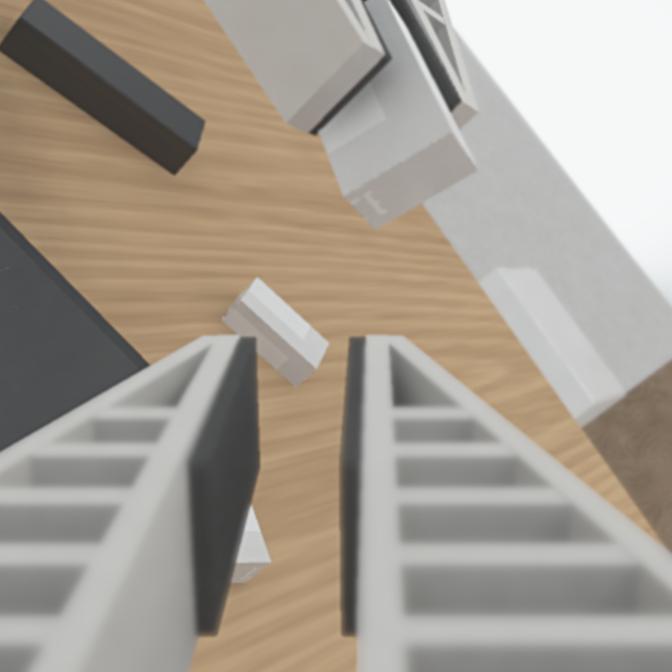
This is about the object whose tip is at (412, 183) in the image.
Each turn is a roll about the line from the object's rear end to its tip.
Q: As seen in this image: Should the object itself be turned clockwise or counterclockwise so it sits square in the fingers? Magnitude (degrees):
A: counterclockwise, 18°
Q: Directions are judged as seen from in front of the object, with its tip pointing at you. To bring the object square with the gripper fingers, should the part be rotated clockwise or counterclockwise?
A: counterclockwise
